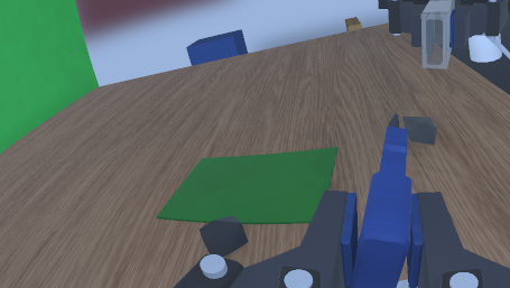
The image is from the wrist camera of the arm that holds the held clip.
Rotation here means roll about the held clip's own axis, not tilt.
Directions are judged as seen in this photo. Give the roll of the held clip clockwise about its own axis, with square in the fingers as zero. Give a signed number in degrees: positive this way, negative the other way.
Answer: +7
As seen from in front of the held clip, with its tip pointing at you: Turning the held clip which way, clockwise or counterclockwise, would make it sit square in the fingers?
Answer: clockwise
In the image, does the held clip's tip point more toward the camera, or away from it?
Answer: away
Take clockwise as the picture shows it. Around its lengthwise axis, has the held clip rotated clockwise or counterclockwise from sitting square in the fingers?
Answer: clockwise
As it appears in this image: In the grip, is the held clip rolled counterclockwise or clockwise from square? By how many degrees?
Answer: clockwise, 7°
